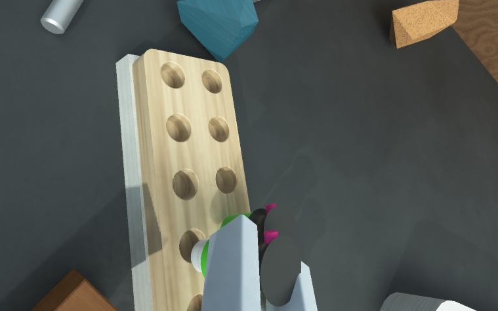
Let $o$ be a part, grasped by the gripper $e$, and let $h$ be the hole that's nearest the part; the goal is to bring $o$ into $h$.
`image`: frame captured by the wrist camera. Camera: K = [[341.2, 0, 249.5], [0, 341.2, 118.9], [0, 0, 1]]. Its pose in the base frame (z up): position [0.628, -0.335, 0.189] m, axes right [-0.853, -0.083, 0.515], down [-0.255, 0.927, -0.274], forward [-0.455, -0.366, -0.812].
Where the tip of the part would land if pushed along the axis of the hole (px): (188, 254)
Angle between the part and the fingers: 58°
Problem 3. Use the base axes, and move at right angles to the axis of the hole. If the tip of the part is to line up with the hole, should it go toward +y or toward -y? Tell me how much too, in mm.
-y, 4.3 mm
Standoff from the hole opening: 11.0 mm
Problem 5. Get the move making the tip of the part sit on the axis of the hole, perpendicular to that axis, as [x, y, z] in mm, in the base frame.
[-2.2, -4.3, -0.7]
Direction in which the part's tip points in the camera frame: [-0.72, 0.15, 0.67]
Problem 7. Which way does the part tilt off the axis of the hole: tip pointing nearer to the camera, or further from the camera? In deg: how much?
Nearer, 4°
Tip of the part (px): (201, 254)
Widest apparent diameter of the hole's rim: 33 px
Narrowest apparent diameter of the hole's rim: 26 px
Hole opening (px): (193, 245)
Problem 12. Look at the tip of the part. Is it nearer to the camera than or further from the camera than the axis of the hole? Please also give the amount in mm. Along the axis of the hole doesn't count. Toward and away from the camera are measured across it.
Nearer, 2.7 mm
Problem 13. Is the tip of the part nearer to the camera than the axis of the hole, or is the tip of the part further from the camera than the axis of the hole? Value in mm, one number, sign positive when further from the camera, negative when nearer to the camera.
-2.7
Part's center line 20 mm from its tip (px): (231, 260)
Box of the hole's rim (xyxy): [179, 229, 206, 262]
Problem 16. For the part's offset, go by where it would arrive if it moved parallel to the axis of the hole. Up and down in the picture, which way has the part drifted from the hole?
Down
